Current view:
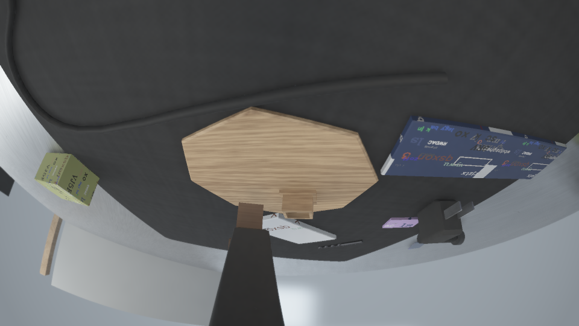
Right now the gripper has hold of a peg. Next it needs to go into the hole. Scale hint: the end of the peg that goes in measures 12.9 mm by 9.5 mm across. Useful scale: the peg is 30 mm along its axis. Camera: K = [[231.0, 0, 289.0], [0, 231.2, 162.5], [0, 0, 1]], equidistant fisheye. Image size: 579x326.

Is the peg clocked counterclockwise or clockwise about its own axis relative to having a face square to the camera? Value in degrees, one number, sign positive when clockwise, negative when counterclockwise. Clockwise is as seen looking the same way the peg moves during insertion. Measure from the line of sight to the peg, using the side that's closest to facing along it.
1
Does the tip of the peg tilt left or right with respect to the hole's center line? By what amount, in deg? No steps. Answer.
left, 4°
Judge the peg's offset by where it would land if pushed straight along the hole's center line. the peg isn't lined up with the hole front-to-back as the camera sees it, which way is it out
forward, toward the camera
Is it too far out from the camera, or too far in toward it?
Too far in toward the camera, 11.1 mm.
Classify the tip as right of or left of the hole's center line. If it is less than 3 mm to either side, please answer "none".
left
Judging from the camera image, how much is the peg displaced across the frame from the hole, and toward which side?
26.7 mm toward the left
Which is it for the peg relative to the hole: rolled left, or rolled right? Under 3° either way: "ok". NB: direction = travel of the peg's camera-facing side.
right
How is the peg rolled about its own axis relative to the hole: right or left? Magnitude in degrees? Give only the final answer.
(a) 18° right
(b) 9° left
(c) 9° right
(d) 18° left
a
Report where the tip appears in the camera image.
(250, 207)
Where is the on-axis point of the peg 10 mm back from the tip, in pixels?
(249, 224)
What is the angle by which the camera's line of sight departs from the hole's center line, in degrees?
72°
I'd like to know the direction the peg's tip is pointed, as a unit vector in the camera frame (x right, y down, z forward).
[0.00, -0.81, 0.58]
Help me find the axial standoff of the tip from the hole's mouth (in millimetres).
1.9 mm
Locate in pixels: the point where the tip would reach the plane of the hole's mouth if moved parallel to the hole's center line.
(251, 204)
